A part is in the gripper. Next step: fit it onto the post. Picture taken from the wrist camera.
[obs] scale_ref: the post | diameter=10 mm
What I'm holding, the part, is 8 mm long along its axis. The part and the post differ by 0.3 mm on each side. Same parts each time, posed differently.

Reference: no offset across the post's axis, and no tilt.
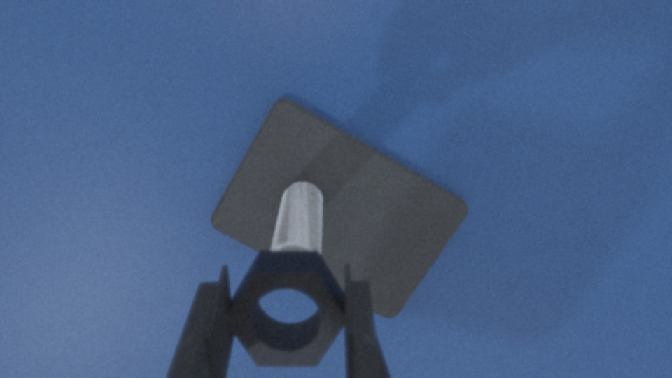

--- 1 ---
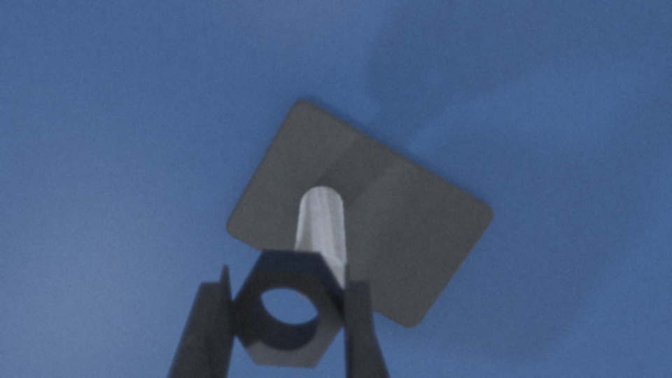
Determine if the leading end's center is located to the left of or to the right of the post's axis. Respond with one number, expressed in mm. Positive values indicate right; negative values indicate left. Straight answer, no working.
-4.1
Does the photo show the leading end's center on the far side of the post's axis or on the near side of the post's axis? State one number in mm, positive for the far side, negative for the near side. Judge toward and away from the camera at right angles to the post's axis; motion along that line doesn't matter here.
+1.0
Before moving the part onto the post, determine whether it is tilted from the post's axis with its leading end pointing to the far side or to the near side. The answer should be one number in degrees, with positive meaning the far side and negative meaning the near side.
+1
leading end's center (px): (292, 295)
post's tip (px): (318, 278)
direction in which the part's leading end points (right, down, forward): [0.09, -0.28, 0.96]

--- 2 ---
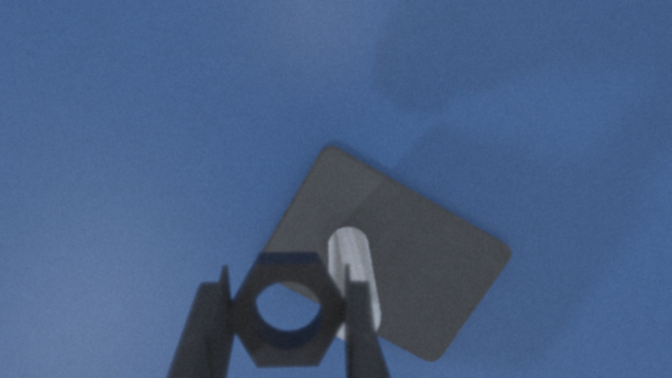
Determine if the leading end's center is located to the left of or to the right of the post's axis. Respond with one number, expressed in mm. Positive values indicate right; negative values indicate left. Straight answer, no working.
-11.4
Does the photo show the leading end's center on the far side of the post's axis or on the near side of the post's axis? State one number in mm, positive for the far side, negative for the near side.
-8.2
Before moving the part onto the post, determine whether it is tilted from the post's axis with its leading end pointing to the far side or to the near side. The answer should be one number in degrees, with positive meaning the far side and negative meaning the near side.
+9
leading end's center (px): (288, 299)
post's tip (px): (354, 319)
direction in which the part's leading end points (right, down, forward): [-0.05, -0.11, 0.99]

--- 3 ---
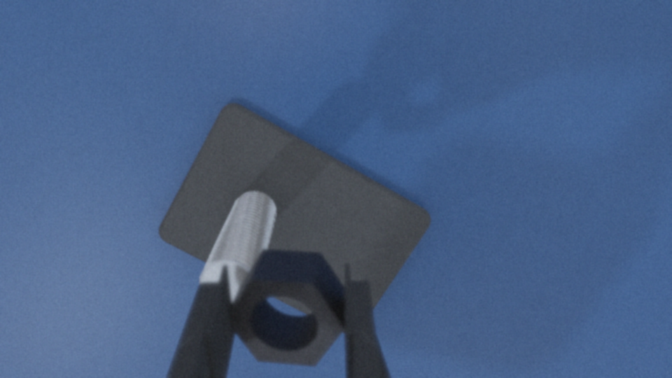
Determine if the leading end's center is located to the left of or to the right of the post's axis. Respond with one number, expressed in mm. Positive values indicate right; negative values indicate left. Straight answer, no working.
+10.8
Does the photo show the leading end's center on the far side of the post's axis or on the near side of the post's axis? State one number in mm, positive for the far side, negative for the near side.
-3.2
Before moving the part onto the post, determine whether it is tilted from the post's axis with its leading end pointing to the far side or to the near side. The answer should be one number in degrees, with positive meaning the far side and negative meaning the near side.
-12
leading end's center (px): (294, 290)
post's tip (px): (227, 287)
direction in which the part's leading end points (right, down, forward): [0.12, -0.46, 0.88]

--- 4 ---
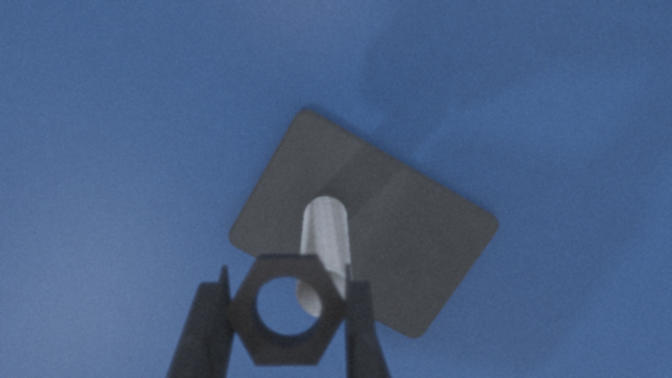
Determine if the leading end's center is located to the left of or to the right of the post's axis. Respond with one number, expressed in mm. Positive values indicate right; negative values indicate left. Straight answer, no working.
-5.6
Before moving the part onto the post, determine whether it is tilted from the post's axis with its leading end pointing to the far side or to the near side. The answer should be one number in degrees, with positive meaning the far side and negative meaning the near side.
+19
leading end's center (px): (289, 302)
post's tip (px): (323, 293)
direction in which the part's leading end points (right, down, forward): [-0.03, 0.02, 1.00]

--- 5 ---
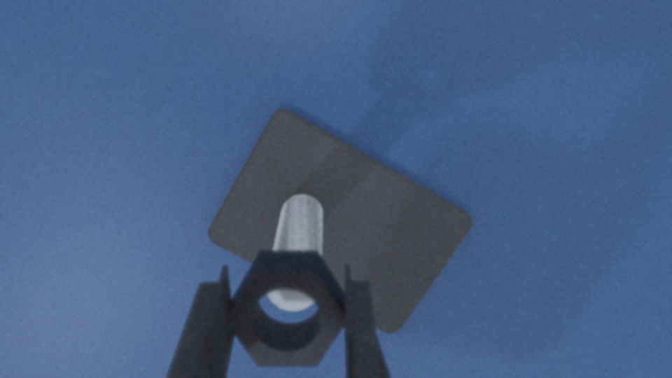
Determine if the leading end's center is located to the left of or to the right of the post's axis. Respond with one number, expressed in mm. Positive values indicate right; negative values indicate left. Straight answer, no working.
-0.3
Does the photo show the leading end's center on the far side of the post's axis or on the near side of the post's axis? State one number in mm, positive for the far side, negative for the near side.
-1.7
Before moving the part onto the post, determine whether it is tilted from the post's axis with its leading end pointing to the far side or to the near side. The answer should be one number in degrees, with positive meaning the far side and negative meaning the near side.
0
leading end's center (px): (289, 294)
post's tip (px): (292, 287)
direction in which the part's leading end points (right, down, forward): [-0.01, -0.30, 0.95]

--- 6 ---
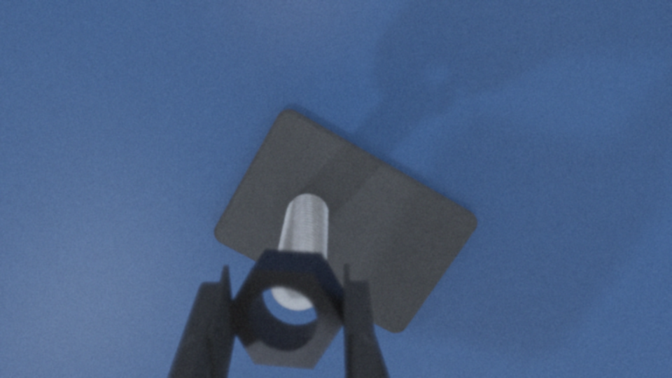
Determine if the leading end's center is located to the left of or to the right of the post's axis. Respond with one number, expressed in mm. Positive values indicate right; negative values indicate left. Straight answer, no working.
-0.3
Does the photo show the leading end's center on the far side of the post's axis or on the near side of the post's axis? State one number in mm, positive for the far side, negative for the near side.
-1.7
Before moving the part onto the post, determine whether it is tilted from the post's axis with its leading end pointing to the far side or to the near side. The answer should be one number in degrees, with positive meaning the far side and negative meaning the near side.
+1
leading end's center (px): (294, 295)
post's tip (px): (297, 286)
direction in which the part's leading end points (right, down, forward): [0.14, -0.27, 0.95]
